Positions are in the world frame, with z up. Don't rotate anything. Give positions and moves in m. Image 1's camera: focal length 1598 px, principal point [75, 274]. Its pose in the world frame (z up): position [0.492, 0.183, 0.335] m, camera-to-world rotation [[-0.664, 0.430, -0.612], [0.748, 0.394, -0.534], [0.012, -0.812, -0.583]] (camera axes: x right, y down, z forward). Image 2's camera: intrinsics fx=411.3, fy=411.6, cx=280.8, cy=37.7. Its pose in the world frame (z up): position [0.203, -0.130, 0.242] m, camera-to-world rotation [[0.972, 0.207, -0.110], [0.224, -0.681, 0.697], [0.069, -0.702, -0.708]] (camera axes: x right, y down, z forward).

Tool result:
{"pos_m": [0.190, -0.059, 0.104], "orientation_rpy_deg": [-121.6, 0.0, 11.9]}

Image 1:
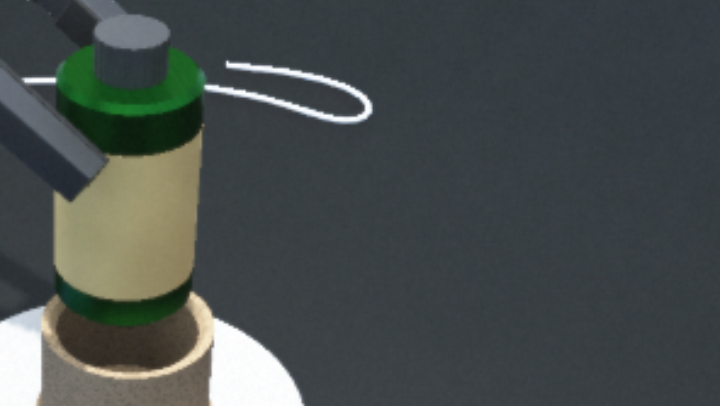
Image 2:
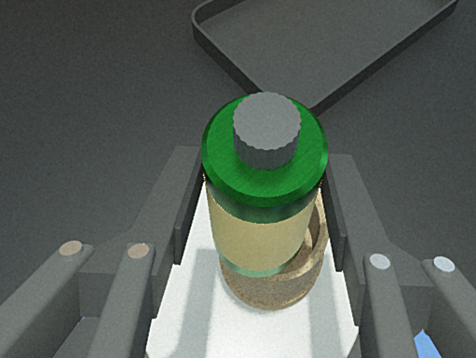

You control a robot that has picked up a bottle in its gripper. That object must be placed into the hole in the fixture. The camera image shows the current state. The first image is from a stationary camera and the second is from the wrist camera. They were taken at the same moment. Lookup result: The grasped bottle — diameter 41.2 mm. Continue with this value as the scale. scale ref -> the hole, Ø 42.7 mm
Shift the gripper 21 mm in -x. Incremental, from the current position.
[-0.021, 0.000, 0.000]
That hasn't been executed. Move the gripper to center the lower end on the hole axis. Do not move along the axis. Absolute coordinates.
[0.196, -0.051, 0.104]
